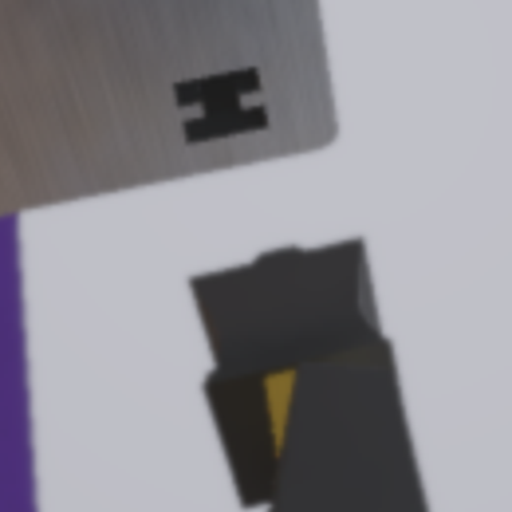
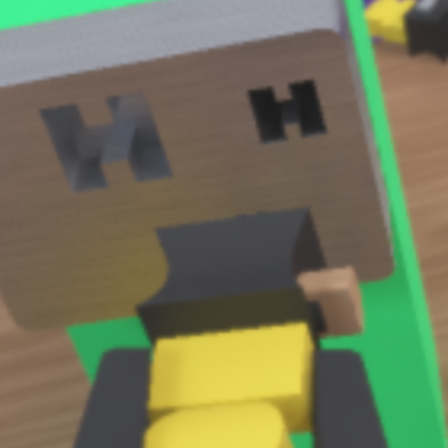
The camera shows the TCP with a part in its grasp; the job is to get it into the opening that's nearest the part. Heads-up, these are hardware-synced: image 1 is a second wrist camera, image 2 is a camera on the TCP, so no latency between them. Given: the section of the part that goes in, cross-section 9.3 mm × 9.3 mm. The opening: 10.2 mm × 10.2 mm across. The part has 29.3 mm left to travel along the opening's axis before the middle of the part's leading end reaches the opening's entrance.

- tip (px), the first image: [279, 260]
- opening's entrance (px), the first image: [221, 106]
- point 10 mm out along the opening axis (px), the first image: [230, 162]
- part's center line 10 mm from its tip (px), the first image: [293, 329]
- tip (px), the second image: [255, 223]
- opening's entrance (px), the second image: [287, 112]
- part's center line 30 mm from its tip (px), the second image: [230, 400]
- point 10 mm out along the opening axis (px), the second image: [286, 151]
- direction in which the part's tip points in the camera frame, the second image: [0.10, -0.55, 0.83]
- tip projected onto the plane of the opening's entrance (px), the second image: [261, 98]
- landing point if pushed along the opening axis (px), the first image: [244, 81]
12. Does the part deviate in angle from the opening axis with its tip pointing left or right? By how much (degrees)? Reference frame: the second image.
right, 3°
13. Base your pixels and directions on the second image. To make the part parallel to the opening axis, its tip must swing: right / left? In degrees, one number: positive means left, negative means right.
3
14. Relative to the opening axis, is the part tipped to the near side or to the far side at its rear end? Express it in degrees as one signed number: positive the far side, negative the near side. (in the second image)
0
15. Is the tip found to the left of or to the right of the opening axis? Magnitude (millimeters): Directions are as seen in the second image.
left, 4 mm
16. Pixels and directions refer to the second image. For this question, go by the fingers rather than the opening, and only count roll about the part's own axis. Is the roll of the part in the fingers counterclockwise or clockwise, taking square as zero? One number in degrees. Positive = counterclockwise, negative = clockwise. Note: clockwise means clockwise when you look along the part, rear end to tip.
16
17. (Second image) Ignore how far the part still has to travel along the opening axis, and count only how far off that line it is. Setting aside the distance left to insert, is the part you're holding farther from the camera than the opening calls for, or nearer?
Nearer
